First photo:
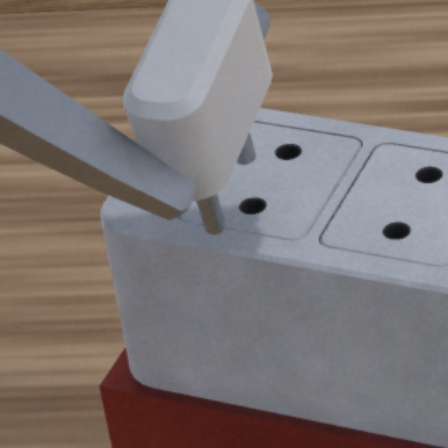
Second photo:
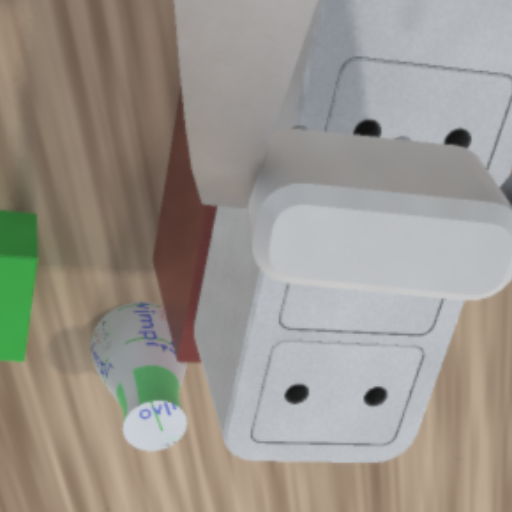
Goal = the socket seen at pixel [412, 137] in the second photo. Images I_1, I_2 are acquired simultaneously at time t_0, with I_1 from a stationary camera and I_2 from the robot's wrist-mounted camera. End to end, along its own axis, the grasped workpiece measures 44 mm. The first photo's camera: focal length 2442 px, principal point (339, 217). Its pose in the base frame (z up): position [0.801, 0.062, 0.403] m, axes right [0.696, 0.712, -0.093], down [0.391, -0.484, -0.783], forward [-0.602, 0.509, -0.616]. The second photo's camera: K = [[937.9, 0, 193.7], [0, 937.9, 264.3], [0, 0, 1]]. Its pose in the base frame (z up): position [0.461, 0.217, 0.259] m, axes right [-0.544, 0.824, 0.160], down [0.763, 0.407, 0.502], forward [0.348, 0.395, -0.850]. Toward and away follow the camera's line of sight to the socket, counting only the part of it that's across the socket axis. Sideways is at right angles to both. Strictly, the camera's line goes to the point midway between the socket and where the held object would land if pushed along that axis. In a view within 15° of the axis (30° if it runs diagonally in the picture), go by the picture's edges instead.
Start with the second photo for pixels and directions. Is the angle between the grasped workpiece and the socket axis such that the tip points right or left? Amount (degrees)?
right, 6°
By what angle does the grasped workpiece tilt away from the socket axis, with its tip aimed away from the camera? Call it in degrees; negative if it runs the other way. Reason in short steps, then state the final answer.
If it were straight, the grasped workpiece would be seen about 30° from end-on
It's seen about 22° from end-on
Its tail end leans 30 - 22 = 8° closer to the camera, so its tip points farther from the camera
Answer: +8
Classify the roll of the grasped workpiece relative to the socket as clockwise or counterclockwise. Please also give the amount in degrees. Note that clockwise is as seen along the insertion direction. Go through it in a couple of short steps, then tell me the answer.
Across its tip, its midline runs from (287, 134) to (412, 147)
Matched to the socket, that would run from (288, 131) to (411, 150)
So it's rolled about 3° counterclockwise
Answer: counterclockwise, 3°
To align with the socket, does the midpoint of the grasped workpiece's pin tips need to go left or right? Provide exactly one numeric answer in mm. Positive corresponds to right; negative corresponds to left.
+9.2
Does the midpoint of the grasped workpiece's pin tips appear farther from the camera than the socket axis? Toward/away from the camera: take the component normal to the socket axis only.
no
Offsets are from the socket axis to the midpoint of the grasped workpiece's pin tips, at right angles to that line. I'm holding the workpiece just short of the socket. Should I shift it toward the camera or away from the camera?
I should shift it away from the camera.
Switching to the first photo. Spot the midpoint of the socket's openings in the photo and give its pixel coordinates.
(270, 178)
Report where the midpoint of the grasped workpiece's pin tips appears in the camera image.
(231, 193)
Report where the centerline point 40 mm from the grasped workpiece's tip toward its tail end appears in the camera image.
(189, 50)
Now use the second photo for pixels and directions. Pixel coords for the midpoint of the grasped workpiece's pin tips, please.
(350, 140)
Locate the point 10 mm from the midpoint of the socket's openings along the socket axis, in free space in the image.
(432, 158)
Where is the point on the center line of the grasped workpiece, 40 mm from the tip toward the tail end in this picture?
(386, 239)
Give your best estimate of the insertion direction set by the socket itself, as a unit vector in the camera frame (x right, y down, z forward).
[-0.16, -0.50, 0.85]
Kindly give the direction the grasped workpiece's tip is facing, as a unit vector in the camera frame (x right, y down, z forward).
[0.01, -0.47, 0.88]
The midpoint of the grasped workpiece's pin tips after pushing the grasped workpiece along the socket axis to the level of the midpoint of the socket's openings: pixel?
(337, 124)
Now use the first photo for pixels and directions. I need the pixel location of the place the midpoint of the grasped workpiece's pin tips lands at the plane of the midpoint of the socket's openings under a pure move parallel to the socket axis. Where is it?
(235, 223)
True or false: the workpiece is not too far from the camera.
True
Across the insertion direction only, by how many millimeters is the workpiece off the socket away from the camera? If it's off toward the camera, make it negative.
-13.4 mm
